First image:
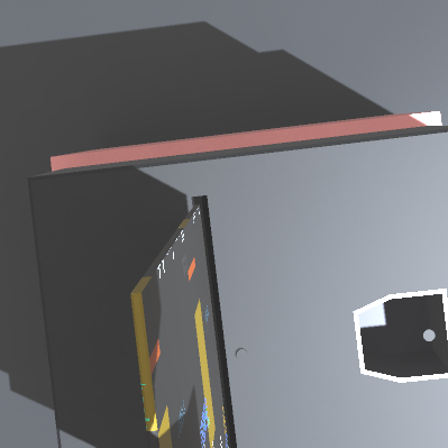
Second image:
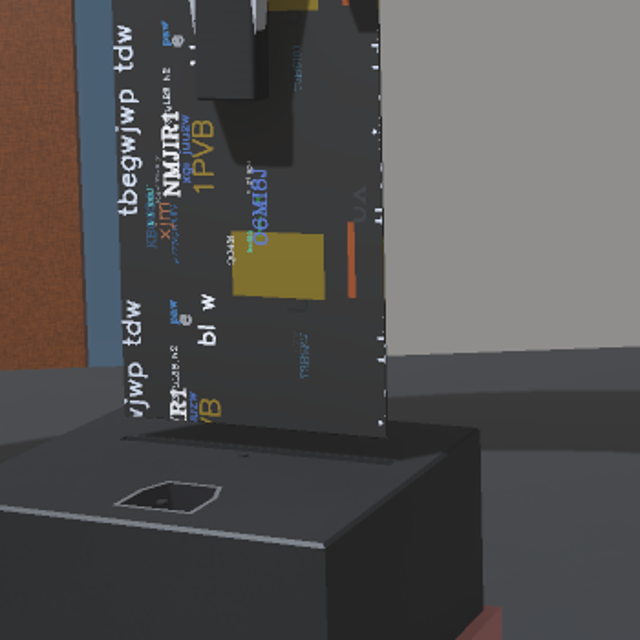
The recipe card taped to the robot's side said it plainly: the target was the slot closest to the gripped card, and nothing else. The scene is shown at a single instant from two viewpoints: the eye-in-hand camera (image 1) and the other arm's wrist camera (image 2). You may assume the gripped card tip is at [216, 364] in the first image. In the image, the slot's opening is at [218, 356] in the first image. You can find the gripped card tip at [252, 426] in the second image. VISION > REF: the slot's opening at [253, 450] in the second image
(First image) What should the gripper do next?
It's lined up and straight, so slide it straight in.
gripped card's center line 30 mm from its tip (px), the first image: [207, 418]
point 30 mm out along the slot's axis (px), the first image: [213, 407]
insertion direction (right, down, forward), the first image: [0.06, 0.01, 1.00]
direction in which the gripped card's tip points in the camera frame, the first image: [0.07, 0.01, 1.00]
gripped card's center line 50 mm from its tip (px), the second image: [245, 160]
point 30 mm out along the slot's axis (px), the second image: [248, 291]
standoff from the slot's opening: 0.44 cm
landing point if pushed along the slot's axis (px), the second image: [252, 449]
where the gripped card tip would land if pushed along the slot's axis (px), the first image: [216, 358]
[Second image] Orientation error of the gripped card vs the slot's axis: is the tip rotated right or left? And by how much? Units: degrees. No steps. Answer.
left, 0.3°
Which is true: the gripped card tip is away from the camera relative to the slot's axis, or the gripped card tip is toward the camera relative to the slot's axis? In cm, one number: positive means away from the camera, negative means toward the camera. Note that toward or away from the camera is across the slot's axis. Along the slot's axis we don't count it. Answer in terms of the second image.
+0.04
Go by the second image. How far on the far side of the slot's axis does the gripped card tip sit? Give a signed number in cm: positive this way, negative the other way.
+0.04
